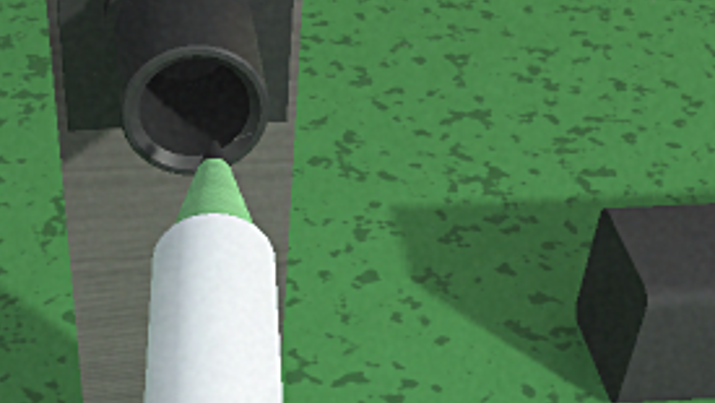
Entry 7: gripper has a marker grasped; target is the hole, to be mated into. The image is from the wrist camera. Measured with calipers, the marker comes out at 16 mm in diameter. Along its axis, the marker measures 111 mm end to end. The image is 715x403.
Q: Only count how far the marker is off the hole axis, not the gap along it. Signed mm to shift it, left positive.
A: 2 mm
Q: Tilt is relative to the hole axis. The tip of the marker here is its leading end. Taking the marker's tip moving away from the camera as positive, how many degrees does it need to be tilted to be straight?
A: -2°
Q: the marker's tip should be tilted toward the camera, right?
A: yes
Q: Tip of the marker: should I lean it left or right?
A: Left.
